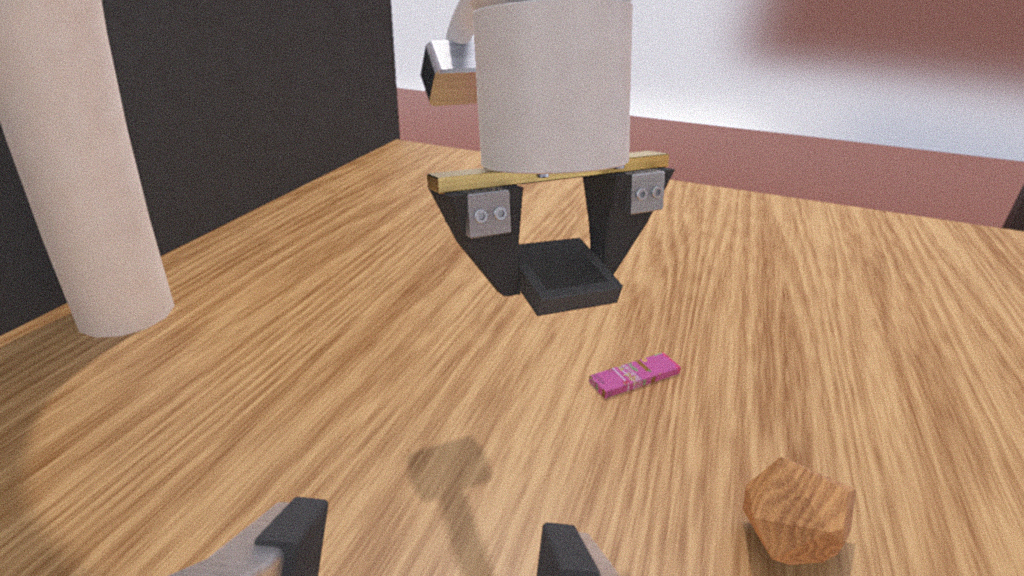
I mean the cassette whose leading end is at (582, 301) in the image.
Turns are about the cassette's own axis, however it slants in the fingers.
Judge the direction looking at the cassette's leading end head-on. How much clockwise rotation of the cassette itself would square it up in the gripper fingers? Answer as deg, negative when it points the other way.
-3.2

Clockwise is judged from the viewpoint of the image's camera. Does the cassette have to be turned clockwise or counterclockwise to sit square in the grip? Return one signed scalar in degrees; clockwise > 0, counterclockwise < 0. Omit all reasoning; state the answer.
-3.2

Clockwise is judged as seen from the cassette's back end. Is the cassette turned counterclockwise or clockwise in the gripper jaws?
counterclockwise
